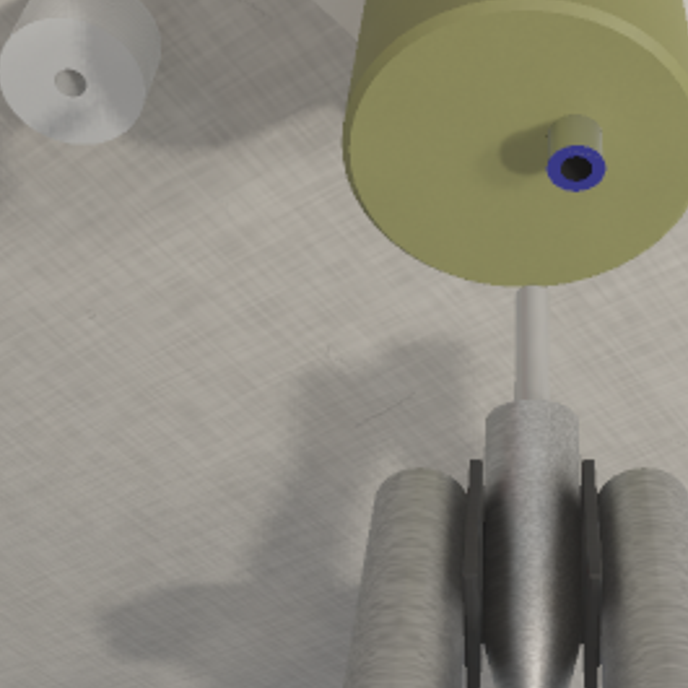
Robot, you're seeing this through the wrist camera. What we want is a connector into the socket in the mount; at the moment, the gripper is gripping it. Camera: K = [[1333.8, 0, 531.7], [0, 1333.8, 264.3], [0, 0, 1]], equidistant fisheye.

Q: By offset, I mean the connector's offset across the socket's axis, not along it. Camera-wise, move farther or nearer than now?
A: Nearer
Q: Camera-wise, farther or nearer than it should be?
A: Farther
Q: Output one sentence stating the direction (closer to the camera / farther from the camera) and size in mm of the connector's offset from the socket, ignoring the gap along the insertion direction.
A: The connector is 1.7 mm farther from the camera.
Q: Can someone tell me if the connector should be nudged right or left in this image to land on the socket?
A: It should be nudged right.
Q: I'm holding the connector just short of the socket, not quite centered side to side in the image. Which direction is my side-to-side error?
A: Leftward.
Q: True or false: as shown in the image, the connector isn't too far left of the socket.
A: False
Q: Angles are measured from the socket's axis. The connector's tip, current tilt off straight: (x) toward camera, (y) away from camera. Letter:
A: x
